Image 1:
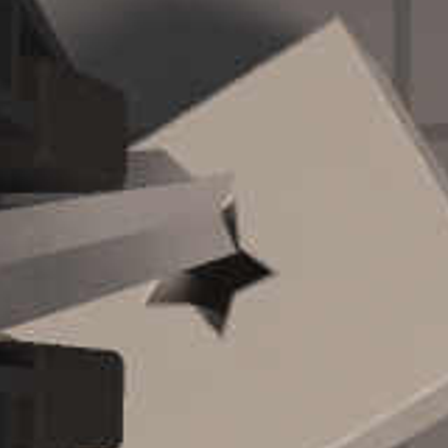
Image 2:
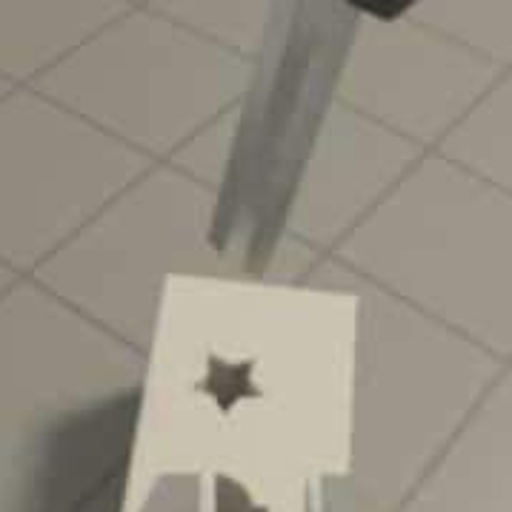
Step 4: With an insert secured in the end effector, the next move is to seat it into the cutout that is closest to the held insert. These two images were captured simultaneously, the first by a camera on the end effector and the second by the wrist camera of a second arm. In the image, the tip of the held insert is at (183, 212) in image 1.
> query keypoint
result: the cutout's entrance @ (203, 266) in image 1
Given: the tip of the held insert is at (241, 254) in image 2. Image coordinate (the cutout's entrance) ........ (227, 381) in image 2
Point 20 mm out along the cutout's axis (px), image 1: (160, 248)
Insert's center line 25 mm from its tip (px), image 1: (122, 226)
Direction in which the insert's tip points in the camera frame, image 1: [0.20, -0.13, 0.97]
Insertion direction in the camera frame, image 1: [0.22, 0.02, 0.98]
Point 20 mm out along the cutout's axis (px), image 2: (234, 311)
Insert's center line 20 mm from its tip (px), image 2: (267, 173)
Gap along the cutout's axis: 29 mm
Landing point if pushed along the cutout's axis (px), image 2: (230, 360)
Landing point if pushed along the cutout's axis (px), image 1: (244, 243)
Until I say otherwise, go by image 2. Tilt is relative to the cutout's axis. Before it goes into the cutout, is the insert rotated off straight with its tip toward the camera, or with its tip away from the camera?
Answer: It's rotated with its tip away from the camera.
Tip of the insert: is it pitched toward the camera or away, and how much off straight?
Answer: Away, 3.9°
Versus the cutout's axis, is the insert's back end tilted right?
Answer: Yes
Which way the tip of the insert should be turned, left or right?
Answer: It should be turned to the right.
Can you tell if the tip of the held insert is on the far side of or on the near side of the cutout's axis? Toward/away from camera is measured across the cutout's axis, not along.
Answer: Far side
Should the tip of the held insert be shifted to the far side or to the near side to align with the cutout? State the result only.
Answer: Near side
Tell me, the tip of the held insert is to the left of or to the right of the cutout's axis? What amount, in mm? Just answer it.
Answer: 0 mm
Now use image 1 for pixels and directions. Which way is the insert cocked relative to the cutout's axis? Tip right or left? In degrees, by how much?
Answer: 0.7 degrees left
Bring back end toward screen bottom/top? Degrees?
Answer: Toward screen top, 8.5°
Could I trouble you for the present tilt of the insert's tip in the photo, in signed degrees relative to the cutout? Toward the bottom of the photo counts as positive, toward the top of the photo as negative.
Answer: -8.5°
